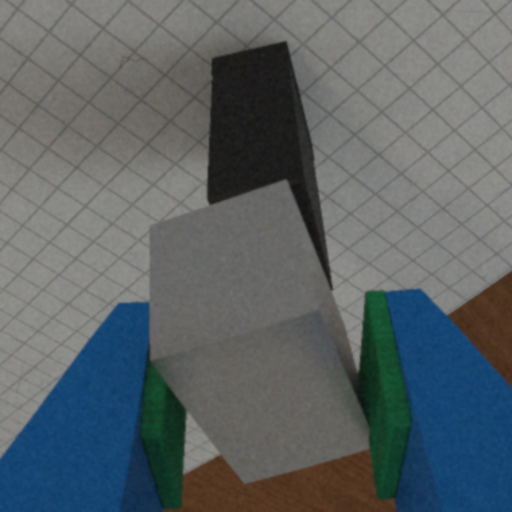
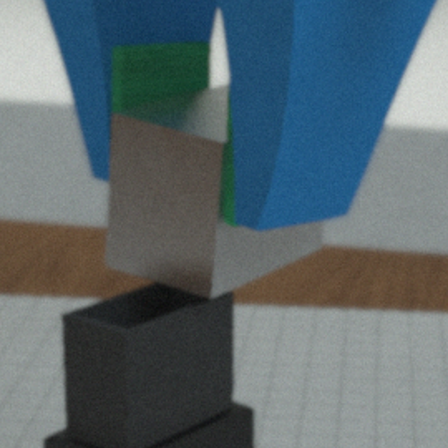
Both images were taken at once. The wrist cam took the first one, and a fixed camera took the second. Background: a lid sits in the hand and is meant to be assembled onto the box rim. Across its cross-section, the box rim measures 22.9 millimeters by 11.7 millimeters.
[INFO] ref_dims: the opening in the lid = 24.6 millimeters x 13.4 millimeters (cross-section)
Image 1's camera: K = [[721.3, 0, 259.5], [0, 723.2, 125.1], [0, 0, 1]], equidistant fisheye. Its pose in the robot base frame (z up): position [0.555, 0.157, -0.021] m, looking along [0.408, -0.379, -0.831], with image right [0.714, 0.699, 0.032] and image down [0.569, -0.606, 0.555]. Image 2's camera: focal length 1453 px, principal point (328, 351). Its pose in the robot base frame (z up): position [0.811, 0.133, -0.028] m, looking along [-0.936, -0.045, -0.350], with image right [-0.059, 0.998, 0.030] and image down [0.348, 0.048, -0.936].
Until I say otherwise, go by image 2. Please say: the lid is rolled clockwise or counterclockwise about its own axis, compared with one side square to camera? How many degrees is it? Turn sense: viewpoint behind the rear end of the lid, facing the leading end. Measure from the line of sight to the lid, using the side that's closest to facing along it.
33° clockwise
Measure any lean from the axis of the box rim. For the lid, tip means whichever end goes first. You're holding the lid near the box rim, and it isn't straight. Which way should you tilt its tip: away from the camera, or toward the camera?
toward
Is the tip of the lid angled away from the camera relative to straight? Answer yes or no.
yes
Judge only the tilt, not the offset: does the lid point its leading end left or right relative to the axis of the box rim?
left
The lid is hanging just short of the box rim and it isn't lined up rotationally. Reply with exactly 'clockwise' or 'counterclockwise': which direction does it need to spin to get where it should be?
clockwise
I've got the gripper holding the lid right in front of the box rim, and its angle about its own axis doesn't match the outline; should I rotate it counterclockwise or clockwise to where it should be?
Rotate it 5° clockwise.
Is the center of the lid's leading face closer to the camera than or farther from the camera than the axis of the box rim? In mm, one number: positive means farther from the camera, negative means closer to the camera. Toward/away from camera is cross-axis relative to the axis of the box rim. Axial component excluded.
12
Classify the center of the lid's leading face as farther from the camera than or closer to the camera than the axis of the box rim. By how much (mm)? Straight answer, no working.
12 mm farther
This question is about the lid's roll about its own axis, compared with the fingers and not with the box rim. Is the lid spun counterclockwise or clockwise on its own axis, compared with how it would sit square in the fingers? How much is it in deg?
16° counterclockwise
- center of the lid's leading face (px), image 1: (254, 278)
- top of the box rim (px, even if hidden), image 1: (279, 328)
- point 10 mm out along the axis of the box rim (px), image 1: (282, 380)
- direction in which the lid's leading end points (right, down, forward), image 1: [-0.12, -0.53, 0.84]
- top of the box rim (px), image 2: (150, 302)
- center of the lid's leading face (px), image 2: (217, 257)
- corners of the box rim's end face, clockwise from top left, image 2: (61, 314), (172, 275), (234, 291), (125, 333)
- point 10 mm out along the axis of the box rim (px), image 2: (149, 234)
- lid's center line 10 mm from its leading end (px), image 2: (222, 192)
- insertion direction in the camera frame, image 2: [-0.03, 0.94, 0.35]
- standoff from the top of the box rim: 3 mm
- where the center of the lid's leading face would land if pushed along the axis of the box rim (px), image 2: (217, 277)
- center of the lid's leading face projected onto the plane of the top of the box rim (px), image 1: (254, 262)
